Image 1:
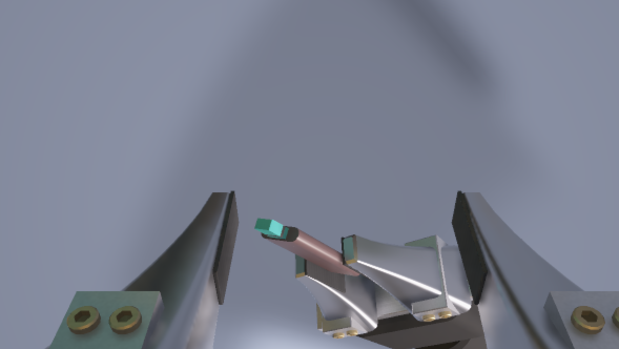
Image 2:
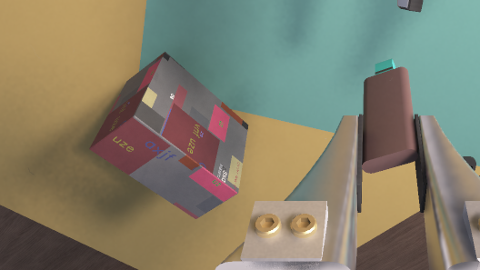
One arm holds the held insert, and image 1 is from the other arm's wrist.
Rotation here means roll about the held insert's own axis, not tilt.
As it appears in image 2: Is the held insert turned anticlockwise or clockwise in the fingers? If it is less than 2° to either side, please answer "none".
Anticlockwise

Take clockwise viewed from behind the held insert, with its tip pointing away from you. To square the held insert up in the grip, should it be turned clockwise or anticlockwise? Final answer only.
Clockwise

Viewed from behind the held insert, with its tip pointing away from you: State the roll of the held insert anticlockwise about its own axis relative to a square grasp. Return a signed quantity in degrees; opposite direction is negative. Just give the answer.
+22
